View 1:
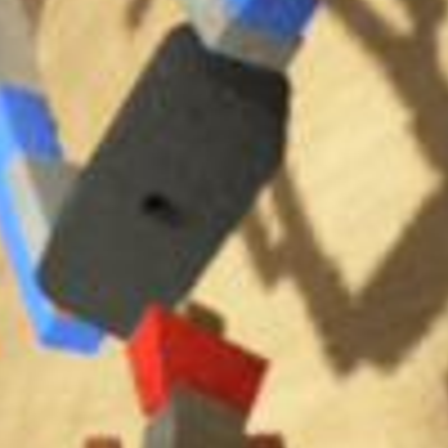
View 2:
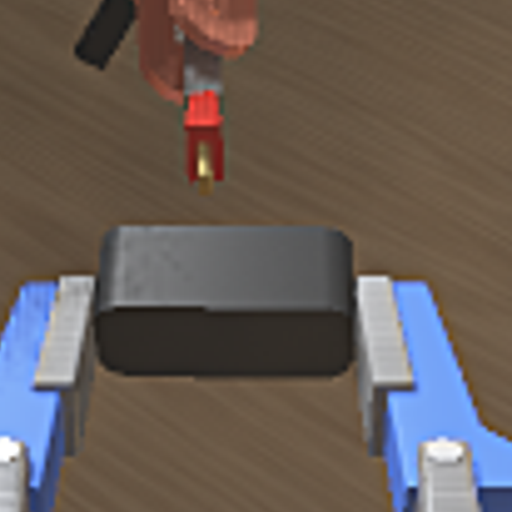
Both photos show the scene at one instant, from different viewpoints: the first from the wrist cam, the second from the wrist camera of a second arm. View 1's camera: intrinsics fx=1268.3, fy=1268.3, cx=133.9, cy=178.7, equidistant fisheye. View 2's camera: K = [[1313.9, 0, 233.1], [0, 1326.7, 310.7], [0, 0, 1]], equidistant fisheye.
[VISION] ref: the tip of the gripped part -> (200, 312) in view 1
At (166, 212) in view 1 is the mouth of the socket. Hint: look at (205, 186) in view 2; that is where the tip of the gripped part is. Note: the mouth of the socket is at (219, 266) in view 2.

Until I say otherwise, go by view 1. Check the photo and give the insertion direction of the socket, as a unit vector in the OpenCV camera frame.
[0.15, -0.47, 0.87]
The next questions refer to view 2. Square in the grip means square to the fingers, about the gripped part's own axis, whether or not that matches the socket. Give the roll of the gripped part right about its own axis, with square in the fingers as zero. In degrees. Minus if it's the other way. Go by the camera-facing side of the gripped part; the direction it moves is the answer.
-30.6
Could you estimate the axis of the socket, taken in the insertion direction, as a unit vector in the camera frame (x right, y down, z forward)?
[-0.02, 0.81, -0.58]
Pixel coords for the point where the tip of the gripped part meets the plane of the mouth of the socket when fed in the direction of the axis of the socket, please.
(200, 287)
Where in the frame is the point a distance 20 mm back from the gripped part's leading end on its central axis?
(203, 109)
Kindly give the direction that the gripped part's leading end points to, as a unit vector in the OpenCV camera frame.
[0.03, 0.78, -0.62]
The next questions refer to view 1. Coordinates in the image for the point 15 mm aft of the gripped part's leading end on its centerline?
(196, 392)
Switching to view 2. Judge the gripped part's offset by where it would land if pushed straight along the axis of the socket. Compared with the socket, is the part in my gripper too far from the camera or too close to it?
It's too far from the camera.
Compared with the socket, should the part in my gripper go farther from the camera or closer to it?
It should go closer to the camera.
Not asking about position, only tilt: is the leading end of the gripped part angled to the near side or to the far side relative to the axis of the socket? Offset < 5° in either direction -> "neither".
neither
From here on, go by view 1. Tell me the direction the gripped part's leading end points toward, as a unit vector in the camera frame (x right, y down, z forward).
[0.07, -0.46, 0.89]
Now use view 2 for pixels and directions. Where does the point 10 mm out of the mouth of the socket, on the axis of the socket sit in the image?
(221, 219)
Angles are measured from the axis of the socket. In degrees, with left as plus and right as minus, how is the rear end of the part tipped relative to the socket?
+3.0°
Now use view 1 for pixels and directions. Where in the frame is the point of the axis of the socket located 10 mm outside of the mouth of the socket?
(156, 253)
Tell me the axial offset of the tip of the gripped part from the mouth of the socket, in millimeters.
22
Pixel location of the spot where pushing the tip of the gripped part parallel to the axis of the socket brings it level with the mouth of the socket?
(218, 214)
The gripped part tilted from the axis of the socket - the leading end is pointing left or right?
Left
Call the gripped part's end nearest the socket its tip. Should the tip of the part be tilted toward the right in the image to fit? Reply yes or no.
yes
